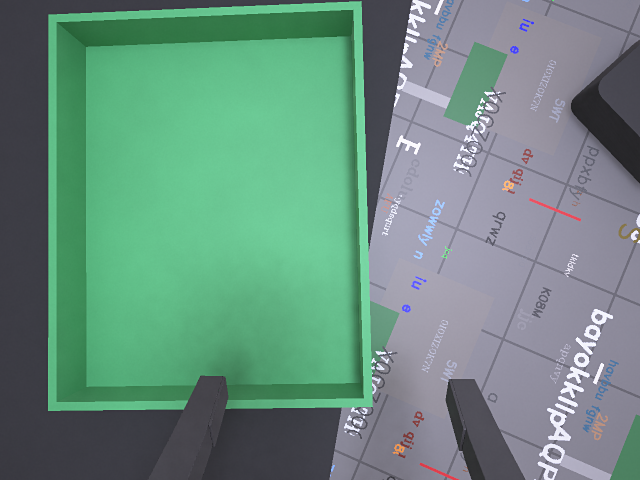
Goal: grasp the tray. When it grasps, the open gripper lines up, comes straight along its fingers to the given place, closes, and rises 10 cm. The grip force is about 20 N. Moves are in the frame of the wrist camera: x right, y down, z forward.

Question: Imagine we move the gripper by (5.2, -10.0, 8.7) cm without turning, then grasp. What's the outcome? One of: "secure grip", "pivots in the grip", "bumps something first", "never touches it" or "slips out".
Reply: bumps something first
